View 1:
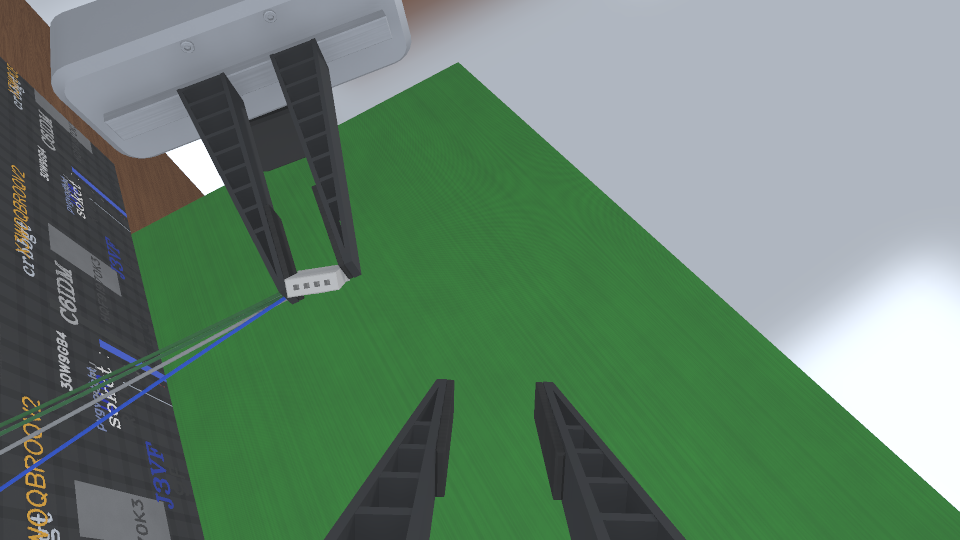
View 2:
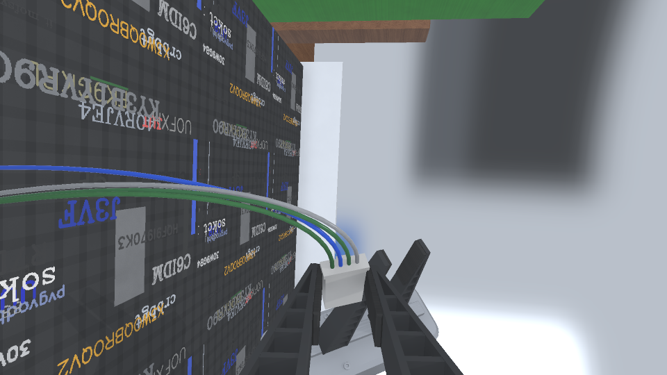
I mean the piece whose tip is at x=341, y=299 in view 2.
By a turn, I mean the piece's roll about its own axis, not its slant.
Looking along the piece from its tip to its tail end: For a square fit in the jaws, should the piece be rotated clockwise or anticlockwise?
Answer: Anticlockwise
